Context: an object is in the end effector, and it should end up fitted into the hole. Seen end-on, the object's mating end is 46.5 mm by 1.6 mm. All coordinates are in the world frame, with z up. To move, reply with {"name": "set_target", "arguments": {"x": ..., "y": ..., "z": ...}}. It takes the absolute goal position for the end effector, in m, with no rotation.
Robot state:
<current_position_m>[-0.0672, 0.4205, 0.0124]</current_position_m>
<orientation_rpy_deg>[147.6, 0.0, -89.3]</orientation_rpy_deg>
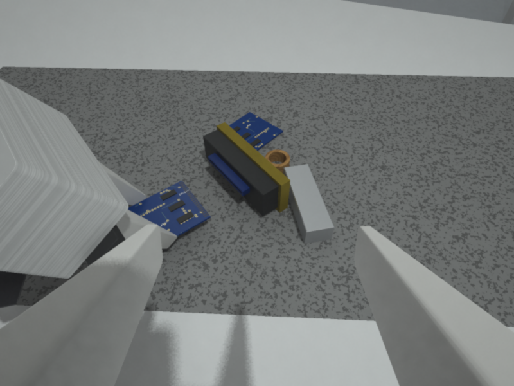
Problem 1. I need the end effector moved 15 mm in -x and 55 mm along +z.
{"name": "set_target", "arguments": {"x": -0.0822, "y": 0.4205, "z": 0.0674}}
